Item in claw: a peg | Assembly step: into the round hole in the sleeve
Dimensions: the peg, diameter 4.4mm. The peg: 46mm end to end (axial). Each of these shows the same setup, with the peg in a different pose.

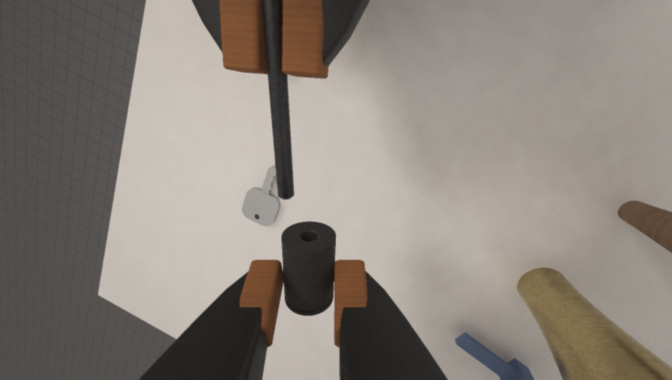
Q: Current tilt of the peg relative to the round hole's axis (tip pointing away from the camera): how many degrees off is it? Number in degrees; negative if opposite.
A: -2

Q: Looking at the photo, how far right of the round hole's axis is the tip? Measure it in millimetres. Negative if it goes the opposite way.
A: -6.0

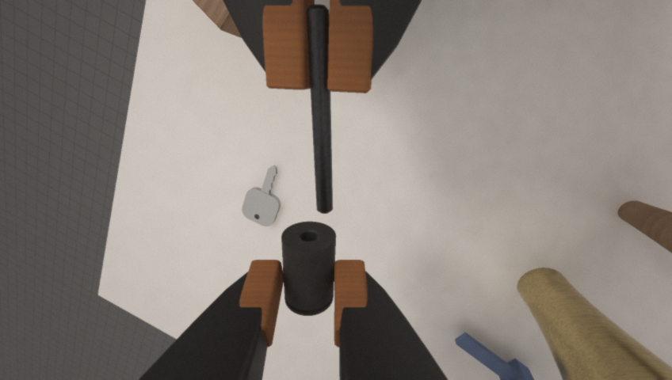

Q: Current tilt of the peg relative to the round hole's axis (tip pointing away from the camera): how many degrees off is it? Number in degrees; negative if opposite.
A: 2

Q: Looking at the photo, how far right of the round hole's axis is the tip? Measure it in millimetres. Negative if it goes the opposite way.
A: 4.3

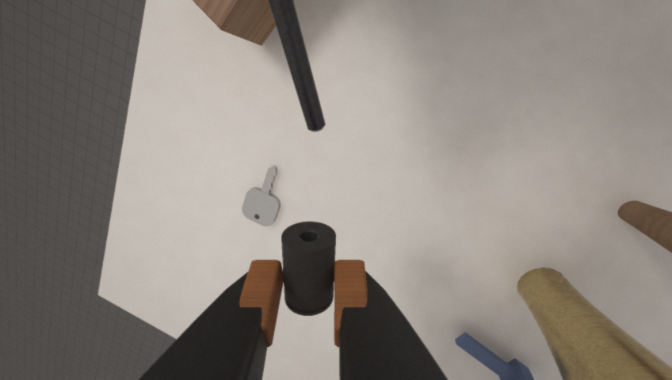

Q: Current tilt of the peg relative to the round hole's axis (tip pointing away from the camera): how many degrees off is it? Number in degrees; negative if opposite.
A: 11

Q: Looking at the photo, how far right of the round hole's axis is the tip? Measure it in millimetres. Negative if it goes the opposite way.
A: 2.1

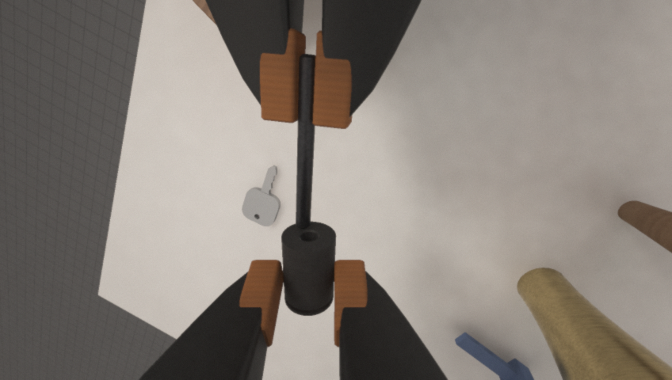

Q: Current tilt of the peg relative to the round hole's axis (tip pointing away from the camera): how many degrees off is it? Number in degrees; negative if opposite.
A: 1

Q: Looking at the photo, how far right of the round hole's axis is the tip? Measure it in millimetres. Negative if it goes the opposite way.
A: -1.7

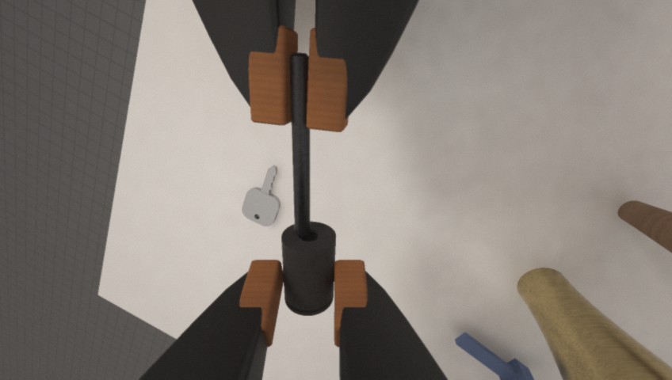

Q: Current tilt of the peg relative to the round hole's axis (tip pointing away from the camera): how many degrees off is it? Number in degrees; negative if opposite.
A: 0

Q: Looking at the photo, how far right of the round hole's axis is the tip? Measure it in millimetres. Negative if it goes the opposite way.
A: -1.8

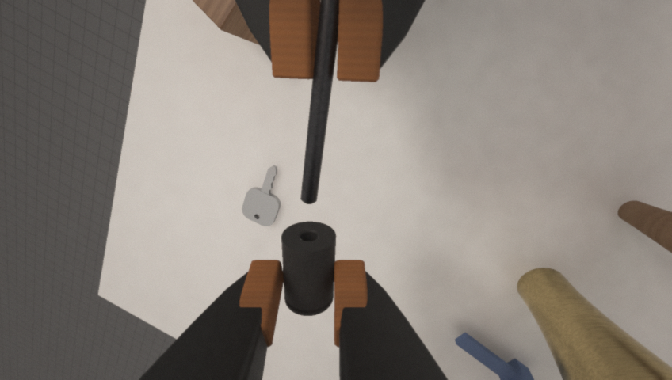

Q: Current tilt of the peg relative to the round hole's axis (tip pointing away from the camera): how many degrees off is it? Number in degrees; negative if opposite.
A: 2

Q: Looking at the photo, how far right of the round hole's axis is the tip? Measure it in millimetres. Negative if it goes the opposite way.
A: -0.1

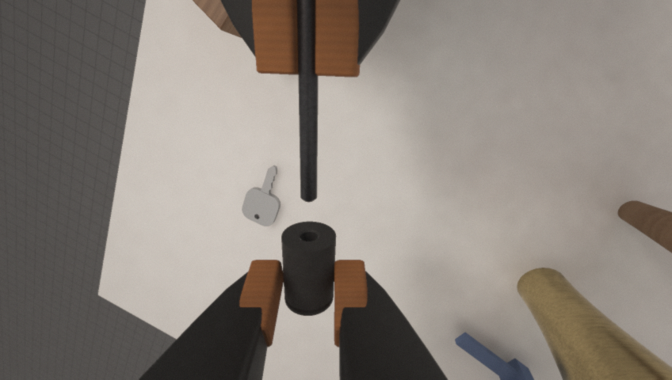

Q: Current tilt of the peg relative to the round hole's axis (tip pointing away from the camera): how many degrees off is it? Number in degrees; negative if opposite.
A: 0

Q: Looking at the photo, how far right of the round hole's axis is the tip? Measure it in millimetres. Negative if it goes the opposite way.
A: 0.0

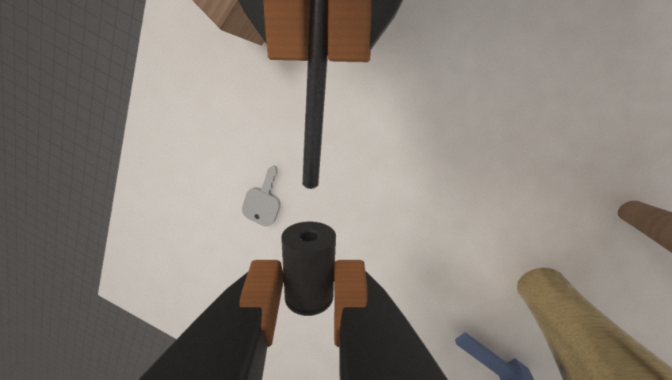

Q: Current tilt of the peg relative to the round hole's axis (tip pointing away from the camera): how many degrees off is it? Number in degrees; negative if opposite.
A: -1

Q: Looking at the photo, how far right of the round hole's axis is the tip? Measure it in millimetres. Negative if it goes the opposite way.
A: 0.4
